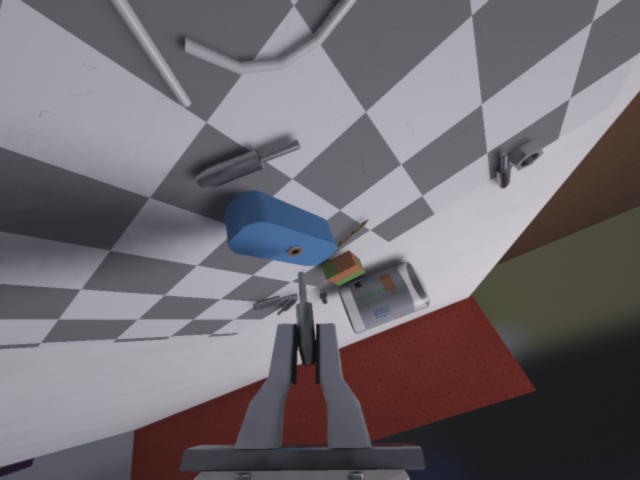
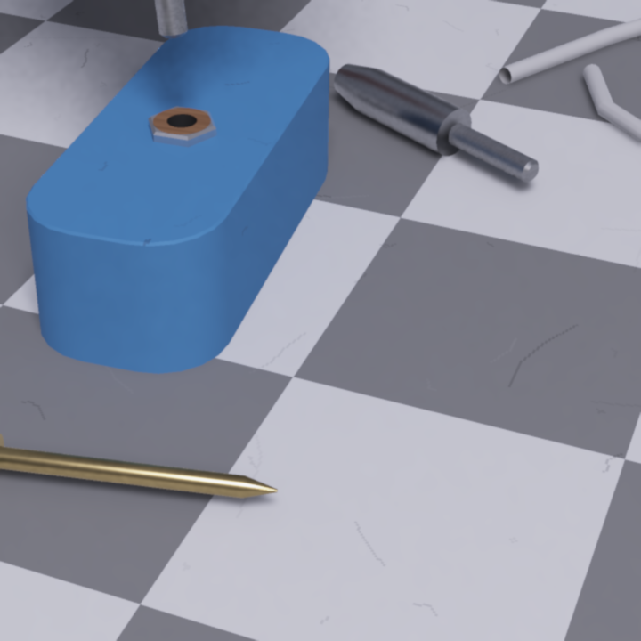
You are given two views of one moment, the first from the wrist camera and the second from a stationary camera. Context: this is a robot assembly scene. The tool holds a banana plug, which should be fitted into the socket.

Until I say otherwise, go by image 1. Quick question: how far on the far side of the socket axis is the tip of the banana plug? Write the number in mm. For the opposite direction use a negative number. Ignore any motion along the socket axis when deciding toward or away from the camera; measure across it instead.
0.5

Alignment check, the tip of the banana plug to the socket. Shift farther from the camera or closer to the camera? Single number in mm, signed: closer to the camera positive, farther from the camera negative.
0.5

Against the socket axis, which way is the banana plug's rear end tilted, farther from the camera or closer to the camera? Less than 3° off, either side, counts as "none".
none

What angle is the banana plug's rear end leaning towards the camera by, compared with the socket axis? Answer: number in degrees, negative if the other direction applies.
-1

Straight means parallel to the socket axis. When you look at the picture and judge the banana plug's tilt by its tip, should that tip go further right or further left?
The tip should go further left.

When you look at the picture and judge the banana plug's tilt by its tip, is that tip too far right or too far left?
The tip is too far right.
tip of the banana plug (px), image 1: (301, 272)
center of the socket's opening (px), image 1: (295, 251)
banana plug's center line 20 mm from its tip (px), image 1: (304, 308)
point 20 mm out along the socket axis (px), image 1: (304, 282)
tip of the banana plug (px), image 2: (174, 35)
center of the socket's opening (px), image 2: (181, 121)
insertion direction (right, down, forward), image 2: [-0.01, 0.82, 0.57]
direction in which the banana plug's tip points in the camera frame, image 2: [0.10, 0.89, 0.44]
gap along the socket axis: 13.4 mm
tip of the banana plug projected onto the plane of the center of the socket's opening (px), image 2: (178, 121)
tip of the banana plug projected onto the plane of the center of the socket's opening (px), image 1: (295, 252)

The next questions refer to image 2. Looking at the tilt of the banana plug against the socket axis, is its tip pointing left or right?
right

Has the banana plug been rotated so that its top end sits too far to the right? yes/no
no

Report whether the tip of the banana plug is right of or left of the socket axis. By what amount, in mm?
0.5 mm left
